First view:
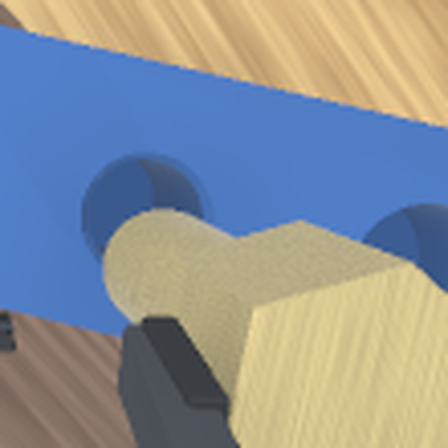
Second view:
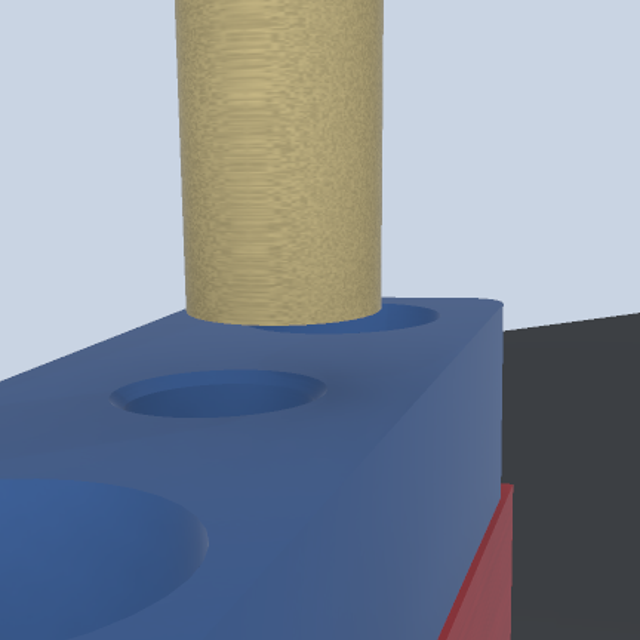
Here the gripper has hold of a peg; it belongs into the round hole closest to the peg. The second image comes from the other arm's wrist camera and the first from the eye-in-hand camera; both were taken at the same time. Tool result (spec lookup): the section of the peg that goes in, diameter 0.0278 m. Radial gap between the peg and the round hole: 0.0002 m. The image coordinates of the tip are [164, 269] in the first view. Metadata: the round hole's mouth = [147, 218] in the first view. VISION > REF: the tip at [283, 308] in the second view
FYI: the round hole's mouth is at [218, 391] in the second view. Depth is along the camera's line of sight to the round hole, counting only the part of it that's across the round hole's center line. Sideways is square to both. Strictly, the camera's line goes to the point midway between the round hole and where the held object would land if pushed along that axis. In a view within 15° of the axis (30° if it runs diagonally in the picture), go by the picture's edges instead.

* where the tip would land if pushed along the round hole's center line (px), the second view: [286, 390]

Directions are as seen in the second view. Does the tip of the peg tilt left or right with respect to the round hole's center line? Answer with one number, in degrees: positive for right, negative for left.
-1
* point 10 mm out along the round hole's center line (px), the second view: [214, 324]
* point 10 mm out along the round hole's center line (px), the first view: [160, 224]

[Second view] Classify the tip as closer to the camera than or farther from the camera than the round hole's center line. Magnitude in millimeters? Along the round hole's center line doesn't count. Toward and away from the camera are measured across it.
1 mm closer
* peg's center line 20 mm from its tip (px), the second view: [281, 164]
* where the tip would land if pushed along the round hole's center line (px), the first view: [147, 259]
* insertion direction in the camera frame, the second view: [0.04, 0.97, 0.25]
